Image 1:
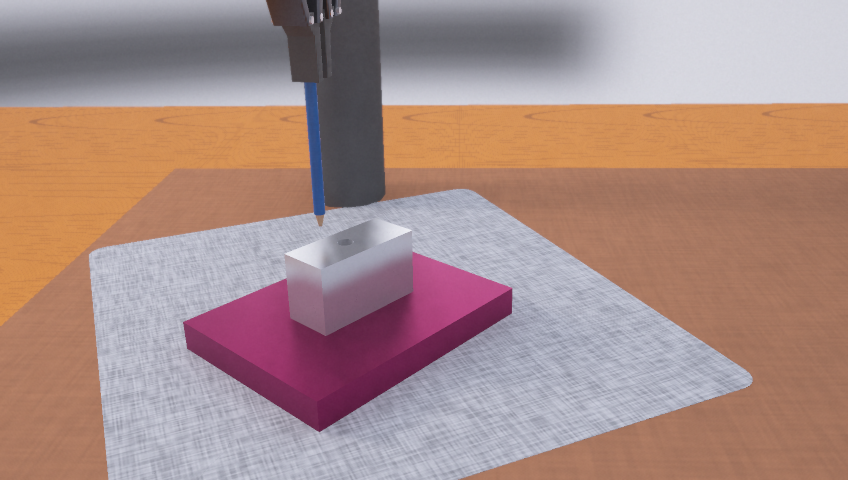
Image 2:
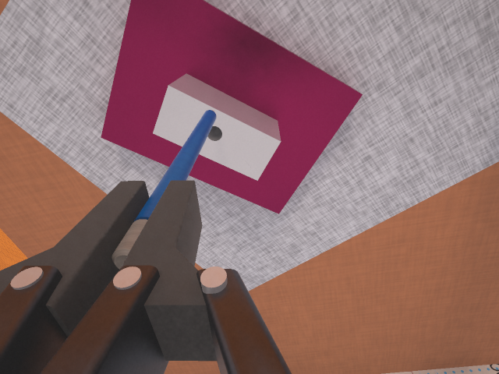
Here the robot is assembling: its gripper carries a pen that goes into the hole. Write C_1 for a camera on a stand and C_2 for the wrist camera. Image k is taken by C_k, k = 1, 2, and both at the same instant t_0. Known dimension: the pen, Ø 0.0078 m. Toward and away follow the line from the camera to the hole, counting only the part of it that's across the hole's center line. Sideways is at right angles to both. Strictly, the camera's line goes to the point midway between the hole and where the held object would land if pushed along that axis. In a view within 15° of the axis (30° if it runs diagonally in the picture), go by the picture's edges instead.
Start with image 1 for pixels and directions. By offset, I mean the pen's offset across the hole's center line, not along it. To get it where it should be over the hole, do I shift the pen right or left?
right

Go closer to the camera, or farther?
Closer.

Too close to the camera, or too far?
Too far.
